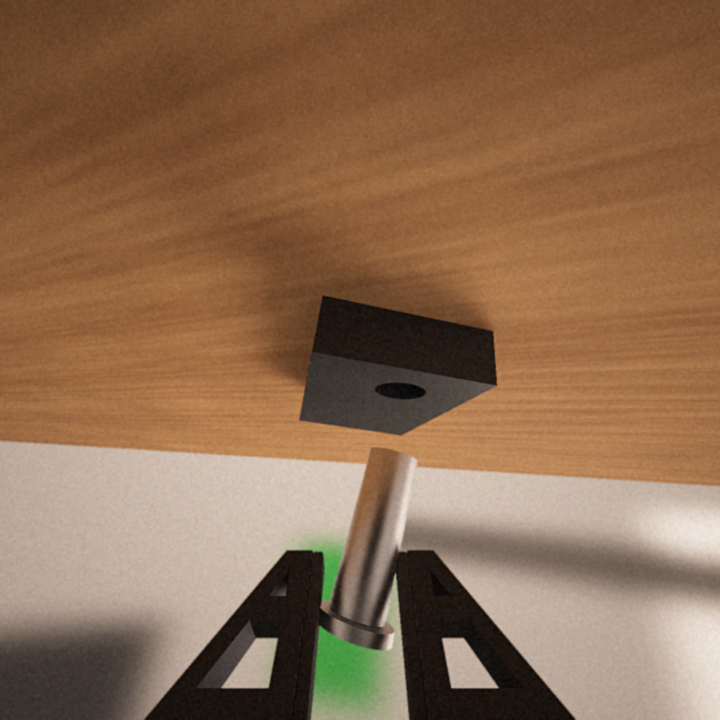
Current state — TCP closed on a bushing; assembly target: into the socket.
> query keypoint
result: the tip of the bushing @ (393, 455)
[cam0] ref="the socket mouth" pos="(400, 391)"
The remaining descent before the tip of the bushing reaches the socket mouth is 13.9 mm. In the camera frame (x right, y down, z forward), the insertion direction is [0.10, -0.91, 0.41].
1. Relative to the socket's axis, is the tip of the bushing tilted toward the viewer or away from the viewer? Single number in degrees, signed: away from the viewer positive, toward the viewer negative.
3
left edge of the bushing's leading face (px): (370, 449)
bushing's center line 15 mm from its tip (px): (375, 534)
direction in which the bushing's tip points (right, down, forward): [0.28, -0.86, 0.43]
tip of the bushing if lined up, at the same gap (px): (396, 455)
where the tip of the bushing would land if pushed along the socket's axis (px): (397, 392)
